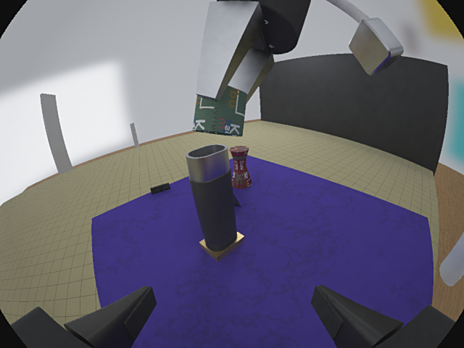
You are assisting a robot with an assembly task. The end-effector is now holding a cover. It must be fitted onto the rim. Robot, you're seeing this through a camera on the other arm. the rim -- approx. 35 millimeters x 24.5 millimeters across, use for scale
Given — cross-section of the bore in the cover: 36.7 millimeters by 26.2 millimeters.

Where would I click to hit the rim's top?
(206, 150)
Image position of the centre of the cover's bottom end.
(218, 133)
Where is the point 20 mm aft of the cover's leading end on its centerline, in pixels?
(221, 107)
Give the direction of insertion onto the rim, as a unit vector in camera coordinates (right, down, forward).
[0.08, 0.89, 0.44]
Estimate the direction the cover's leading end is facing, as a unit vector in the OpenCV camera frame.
[-0.11, 0.98, 0.17]
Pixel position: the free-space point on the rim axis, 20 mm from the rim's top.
(203, 125)
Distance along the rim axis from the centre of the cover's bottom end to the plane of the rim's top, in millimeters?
13.1 mm
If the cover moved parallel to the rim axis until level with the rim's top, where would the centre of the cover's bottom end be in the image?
(219, 150)
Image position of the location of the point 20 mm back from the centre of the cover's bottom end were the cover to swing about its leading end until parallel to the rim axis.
(215, 106)
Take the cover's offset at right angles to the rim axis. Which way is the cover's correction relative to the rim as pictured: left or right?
Left
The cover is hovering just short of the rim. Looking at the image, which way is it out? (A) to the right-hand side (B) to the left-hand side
A
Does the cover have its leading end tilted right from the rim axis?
No
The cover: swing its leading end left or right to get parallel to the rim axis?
Right
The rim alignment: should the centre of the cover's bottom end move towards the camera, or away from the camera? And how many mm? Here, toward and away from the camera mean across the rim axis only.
Hard to tell from this view: somewhere between 0.0 mm and 11.0 mm away. A closer look or another angle would help.
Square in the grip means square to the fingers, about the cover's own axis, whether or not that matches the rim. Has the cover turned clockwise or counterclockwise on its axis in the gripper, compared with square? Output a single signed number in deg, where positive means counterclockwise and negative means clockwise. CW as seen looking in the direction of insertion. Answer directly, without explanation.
-29.6
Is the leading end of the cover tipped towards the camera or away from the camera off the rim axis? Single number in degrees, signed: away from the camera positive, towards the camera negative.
-14.7
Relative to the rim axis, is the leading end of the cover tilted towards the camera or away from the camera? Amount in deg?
14.7° towards
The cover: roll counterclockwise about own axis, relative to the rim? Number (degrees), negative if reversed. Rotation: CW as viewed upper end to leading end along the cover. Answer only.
-3.1
